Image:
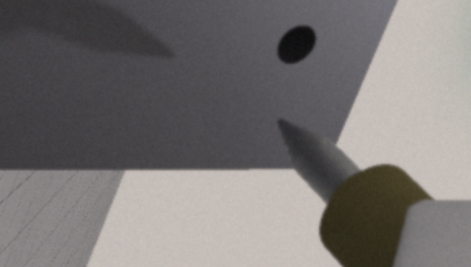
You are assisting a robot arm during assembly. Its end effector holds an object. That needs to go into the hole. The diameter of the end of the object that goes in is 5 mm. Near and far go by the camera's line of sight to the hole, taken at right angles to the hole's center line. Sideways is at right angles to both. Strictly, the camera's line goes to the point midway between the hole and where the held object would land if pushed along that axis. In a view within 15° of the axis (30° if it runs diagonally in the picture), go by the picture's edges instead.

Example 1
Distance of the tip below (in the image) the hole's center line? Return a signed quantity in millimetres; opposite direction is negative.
7.5
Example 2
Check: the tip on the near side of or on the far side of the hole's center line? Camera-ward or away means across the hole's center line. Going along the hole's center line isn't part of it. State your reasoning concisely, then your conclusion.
Tip at (279, 121), hole at (296, 44)
Gap along the axis ≈ 9.1 mm
Pushed straight in, it lands at (240, 80)
Its miss has a component of 13.4 px to the near side
Scale that way ≈ 6.18 px/mm
Offset = 13.4 / 6.18 = 2.2 mm
Final answer: Near side
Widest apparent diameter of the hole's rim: 45 px
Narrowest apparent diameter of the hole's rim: 32 px
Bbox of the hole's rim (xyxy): [276, 25, 316, 64]
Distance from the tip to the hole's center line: 7.8 mm
